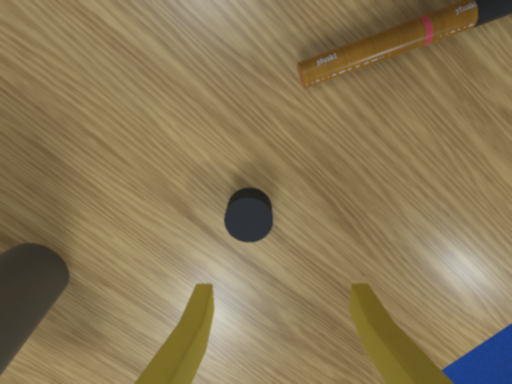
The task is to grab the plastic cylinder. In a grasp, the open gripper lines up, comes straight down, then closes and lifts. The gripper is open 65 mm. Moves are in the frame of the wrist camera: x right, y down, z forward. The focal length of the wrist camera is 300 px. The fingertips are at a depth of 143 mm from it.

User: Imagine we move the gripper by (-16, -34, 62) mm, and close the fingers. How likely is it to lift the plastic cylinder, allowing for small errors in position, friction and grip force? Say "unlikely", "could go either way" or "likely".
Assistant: likely
